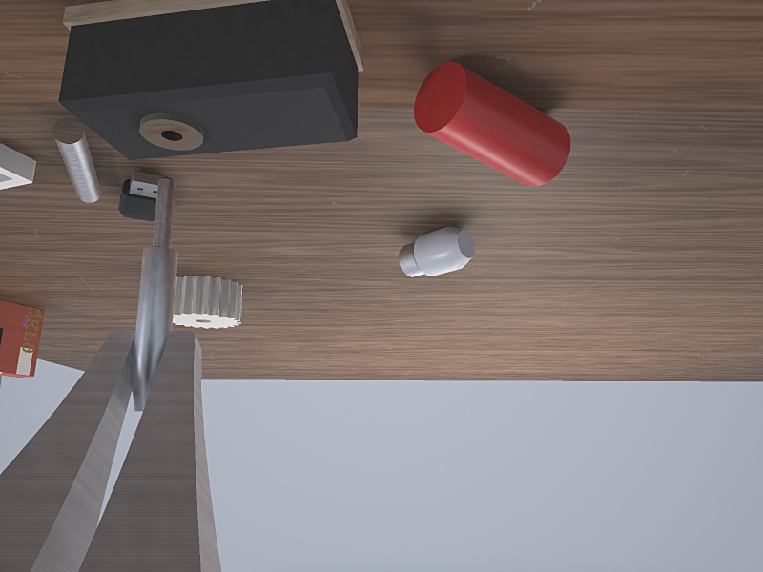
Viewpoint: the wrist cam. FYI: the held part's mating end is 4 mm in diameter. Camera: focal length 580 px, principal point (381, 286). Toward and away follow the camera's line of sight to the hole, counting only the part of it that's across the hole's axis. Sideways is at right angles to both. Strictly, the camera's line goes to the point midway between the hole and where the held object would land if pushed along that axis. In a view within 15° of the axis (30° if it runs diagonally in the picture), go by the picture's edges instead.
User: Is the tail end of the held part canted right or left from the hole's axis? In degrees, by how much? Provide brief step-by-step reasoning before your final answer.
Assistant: Tip at (167, 179)
30 mm back along its center line: (156, 301)
If it were straight, that would be at (154, 300)
The difference has a component of 2.0 px right
At about 4.71 px/mm, that's 2.0 / 4.71 = 0.4 mm
Its tail end leans asin(0.4 / 30) = 1° that way, so its tip points left
Answer: right, 1°
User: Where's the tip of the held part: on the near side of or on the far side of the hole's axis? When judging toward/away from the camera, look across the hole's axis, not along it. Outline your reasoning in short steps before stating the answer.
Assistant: Tip at (167, 179), hole at (171, 135)
Gap along the axis ≈ 7.7 mm
Pushed straight in, it lands at (170, 150)
Its miss has a component of 15.1 px to the far side
Scale that way ≈ 1.97 px/mm
Offset = 15.1 / 1.97 = 7.7 mm
Answer: far side
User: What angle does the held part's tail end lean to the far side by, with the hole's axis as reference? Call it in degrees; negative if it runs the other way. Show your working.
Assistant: Tip at (167, 179)
30 mm back along its center line: (156, 301)
If it were straight, that would be at (154, 300)
The difference has a component of 1.0 px to the far side
At about 0.98 px/mm, that's 1.0 / 0.98 = 1.0 mm
Its tail end leans asin(1.0 / 30) = 2° that way, so its tip points to the near side
Answer: 2
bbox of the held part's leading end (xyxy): [161, 177, 173, 181]
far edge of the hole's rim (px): (171, 140)
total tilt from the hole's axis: 2°
